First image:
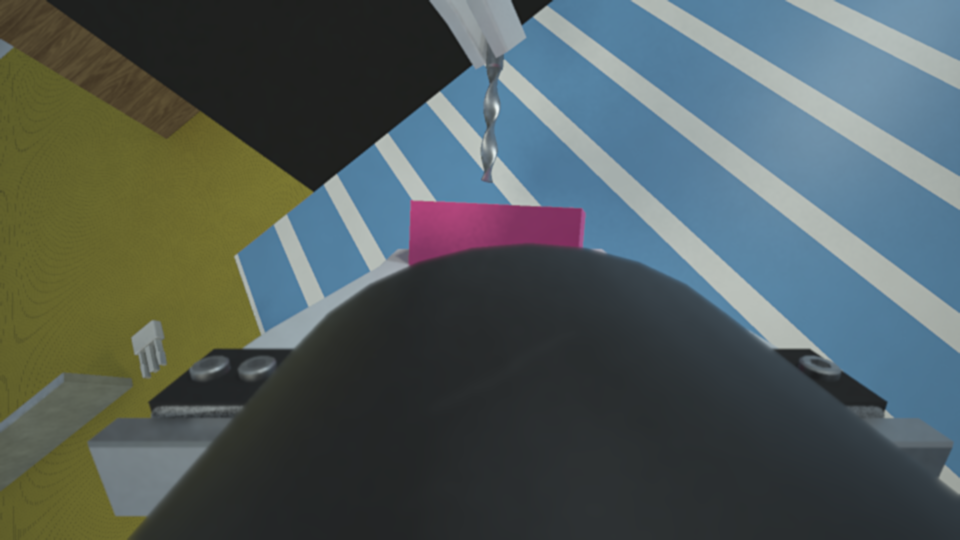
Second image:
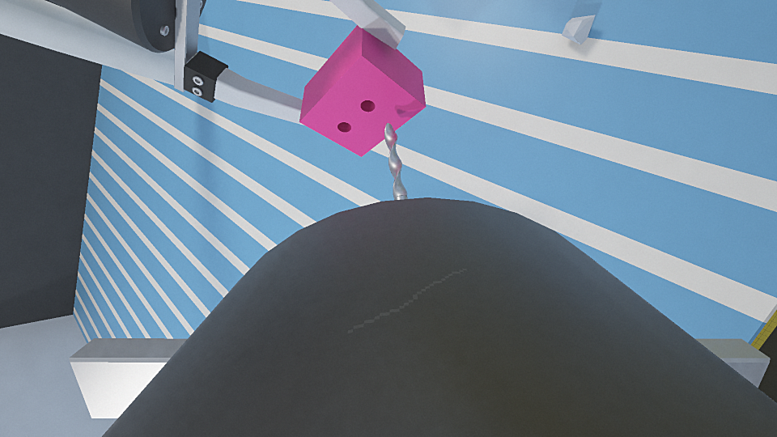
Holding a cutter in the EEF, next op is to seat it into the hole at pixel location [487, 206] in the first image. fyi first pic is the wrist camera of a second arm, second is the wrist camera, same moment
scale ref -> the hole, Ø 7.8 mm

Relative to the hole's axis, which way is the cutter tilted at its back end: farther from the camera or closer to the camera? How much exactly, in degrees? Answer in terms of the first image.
farther, 7°

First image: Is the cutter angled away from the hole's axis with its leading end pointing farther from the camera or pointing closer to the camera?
closer

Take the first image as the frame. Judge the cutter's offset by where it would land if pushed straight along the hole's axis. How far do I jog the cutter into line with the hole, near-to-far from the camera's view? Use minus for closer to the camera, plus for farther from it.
-12 mm

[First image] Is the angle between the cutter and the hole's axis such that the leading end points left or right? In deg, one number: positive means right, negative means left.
0

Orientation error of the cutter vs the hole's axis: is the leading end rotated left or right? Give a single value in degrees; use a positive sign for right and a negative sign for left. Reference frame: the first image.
0
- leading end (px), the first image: (487, 181)
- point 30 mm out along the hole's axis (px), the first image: (492, 119)
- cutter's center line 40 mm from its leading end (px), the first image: (493, 78)
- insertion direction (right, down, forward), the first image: [-0.06, 0.99, 0.12]
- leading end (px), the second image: (389, 127)
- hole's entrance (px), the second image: (367, 106)
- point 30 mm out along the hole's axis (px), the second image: (367, 149)
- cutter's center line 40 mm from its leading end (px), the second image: (399, 192)
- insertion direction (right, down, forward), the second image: [-0.03, -0.87, 0.50]
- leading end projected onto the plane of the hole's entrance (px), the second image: (389, 113)
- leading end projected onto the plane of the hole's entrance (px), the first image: (485, 207)
